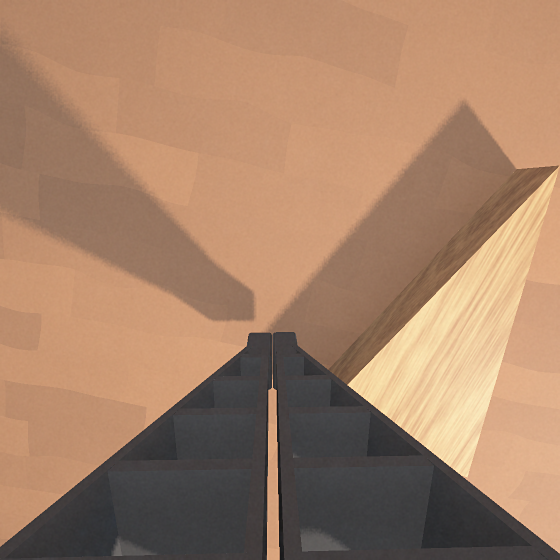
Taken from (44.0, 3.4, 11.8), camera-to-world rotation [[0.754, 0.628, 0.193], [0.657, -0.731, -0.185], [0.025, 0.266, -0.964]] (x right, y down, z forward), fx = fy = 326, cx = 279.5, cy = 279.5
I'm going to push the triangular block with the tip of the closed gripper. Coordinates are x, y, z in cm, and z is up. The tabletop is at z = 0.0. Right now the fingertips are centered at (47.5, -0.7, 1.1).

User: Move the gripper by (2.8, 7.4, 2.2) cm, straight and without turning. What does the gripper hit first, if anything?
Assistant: Nothing

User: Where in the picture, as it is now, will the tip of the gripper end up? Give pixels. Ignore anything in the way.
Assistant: (532, 255)

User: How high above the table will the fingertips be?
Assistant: 3.3 cm

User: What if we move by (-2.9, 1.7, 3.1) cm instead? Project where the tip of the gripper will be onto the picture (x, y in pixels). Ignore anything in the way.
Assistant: (227, 289)

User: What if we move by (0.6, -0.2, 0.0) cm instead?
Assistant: (282, 360)

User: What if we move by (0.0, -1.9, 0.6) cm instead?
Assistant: (237, 391)

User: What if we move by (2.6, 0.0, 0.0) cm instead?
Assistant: (324, 387)
